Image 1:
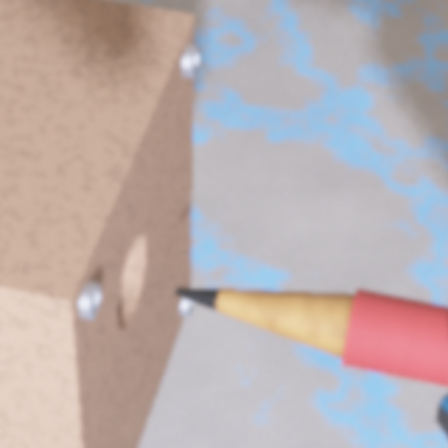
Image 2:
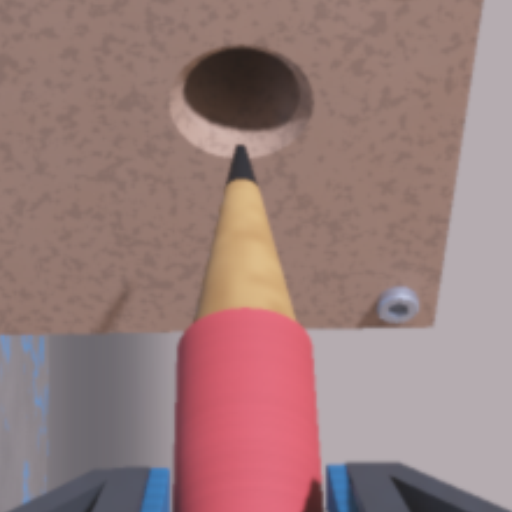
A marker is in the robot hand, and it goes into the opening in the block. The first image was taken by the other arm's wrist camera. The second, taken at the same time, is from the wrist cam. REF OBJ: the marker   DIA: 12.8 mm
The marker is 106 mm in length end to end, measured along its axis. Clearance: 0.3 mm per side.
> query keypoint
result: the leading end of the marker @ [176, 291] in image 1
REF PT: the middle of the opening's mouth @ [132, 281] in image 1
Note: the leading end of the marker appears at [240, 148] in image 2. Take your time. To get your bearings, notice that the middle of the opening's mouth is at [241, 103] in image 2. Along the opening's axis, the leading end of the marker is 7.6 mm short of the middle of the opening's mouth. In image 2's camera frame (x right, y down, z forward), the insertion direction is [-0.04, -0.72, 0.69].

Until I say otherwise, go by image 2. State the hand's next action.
It's lined up and straight, so slide it straight in.
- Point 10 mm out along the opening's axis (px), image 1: [190, 293]
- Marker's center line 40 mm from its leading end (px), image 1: [415, 339]
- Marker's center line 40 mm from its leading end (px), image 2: [246, 446]
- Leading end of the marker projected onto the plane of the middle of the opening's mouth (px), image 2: [239, 104]
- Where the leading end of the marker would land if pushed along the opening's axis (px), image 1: [132, 282]
